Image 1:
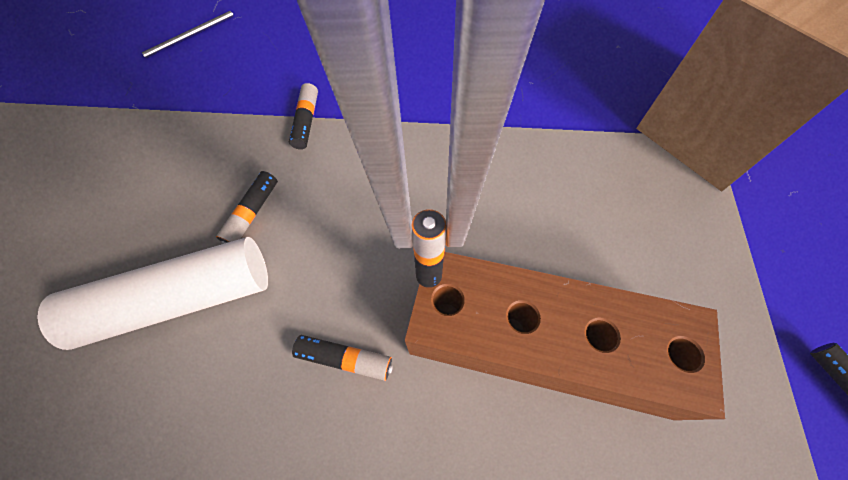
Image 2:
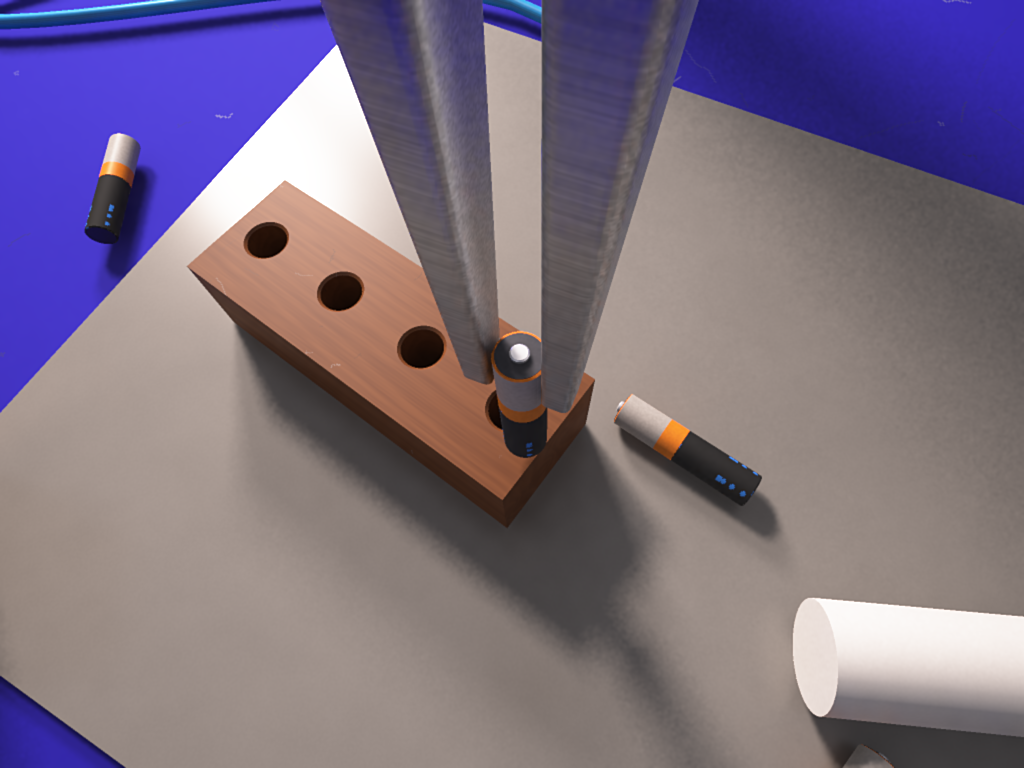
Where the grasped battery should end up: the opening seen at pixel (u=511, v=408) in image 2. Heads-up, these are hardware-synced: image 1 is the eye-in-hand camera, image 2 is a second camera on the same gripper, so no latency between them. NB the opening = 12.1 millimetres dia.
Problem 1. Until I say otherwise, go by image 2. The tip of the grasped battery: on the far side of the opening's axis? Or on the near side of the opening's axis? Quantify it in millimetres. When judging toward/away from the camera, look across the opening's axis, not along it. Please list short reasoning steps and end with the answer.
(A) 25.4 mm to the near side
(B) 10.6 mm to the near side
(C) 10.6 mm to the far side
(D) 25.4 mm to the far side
Image 2: tip at x=525, y=437, opening at x=511, y=408
Image 1: tip at x=429, y=275, opening at x=447, y=299
Let g be the gap along the axis, d the offset away from image 2's camera, and s the offset to the right in image 2
s ≈ 3.2 mm
In image 2 it looks -7.4 mm out along the axis: 0.38 g + 0.92 d - 0.02 s = -7.4
In image 1 it looks 8.7 mm out along the axis: 0.29 g - 0.8 d - 0.52 s = 8.7
Solving: g = 6.4 mm, d = -10.6 mm
Final answer: B
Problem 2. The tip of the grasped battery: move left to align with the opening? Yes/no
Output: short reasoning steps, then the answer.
Tip at x=525, y=437, opening at x=511, y=408
Gap along the axis ≈ 6.6 mm
Pushed straight in, it lands at x=525, y=446
Its miss has a component of 12.6 px right
Scale that way ≈ 3.89 px/mm
Offset = 12.6 / 3.89 = 3.2 mm
Final answer: yes
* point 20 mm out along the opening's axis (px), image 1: x=449, y=283
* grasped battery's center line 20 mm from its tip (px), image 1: x=429, y=255
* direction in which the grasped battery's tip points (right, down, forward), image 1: [0.01, 0.43, 0.90]
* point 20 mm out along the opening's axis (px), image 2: x=508, y=376
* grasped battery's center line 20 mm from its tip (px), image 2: x=523, y=406
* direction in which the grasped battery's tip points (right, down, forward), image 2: [0.04, 0.42, 0.91]
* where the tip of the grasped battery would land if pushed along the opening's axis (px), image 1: x=429, y=281
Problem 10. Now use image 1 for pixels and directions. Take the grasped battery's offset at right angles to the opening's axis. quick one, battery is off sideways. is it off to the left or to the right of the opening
to the left
